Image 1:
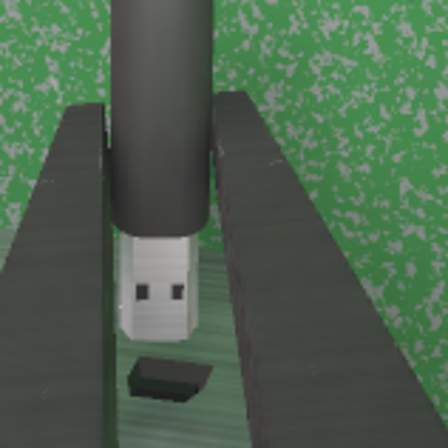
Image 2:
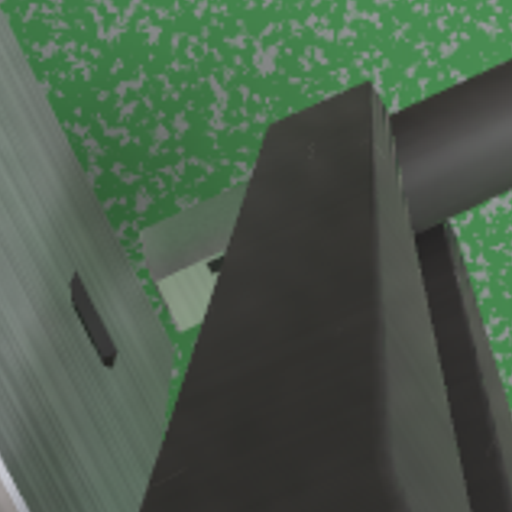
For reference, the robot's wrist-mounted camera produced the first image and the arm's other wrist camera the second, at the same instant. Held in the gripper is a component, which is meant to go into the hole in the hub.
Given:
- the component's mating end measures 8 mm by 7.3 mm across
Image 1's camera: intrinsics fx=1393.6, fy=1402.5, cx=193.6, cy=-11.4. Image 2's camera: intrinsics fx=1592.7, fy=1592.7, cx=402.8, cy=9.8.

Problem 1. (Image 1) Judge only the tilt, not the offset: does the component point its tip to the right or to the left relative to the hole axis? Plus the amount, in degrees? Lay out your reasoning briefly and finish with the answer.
Tip at (158, 325)
30 mm back along its center line: (161, 51)
If it were straight, that would be at (152, 53)
The difference has a component of 9.8 px to the right
At about 10.04 px/mm, that's 9.8 / 10.04 = 1.0 mm
Its back end leans asin(1.0 / 30) = 2° that way, so its tip points to the left
Final answer: left, 2 degrees
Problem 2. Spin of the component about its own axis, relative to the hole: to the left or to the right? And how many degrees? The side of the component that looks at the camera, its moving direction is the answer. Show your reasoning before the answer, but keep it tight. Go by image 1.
Across its tip, its midline runs from (120, 325) to (195, 324)
Matched to the hole, that would run from (121, 320) to (194, 330)
So it's rolled about 18° to the right
Final answer: right, 18 degrees
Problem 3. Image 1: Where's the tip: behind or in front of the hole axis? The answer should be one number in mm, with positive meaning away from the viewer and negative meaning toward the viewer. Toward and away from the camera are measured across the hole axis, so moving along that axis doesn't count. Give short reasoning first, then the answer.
Image 1: tip at (158, 325), hole at (167, 379)
Image 2: tip at (161, 286), hole at (92, 323)
Let g be the gap along the axis, d the offset away from image 1's camera, and s the offset to the right in image 1
s ≈ -0.8 mm
In image 1 it looks 5.5 mm out along the axis: 0.85 g + 0.52 d = 5.5
In image 2 it looks -0.2 mm across the axis (down is positive): -0.48 d + 0.88 s = -0.2
Solving: g = 7.1 mm, d = -1.0 mm
Final answer: -1.0
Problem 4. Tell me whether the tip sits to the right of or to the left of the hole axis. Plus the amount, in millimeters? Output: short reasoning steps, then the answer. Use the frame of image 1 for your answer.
Tip at (158, 325), hole at (167, 379)
Gap along the axis ≈ 7.1 mm
Pushed straight in, it lands at (159, 384)
Its miss has a component of 7.7 px to the left
Scale that way ≈ 9.34 px/mm
Offset = 7.7 / 9.34 = 0.8 mm
Final answer: left, 0.8 mm
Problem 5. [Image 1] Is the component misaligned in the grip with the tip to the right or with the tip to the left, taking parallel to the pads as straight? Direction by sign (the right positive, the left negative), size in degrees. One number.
-5
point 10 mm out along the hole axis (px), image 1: (165, 295)
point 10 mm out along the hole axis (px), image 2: (194, 273)
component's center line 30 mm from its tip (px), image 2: (469, 143)
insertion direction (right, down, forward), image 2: [-0.90, 0.43, -0.05]
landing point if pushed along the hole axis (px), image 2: (88, 322)
